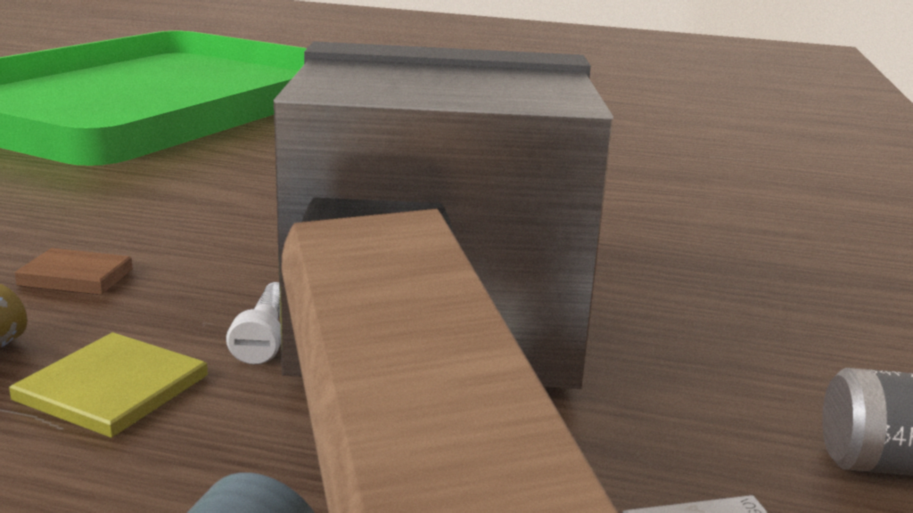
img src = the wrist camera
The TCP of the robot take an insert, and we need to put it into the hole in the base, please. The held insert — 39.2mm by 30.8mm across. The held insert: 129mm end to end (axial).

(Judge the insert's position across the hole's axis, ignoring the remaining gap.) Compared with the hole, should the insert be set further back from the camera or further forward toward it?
Further back
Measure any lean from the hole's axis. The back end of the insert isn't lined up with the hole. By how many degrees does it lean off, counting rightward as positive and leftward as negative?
+15.8°
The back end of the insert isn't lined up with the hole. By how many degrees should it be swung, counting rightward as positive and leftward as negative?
-15.8°
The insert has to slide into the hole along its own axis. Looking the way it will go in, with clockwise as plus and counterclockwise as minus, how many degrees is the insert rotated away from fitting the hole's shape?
-2.8°
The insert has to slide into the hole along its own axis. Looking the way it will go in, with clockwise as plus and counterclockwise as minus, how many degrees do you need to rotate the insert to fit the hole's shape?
+2.8°
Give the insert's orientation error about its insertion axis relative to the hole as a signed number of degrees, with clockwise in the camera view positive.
-2.8°
